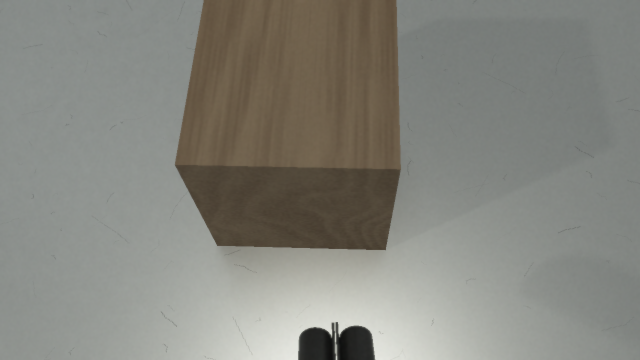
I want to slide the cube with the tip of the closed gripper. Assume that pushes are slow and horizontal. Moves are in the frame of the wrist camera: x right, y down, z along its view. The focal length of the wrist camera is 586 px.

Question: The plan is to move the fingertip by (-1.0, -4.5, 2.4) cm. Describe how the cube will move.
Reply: It slides along with almost no turn.

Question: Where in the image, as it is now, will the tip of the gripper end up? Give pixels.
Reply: (295, 148)

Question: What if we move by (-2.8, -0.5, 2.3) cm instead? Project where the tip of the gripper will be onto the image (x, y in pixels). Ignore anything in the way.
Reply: (229, 299)

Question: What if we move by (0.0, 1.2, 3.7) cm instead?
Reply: (333, 346)
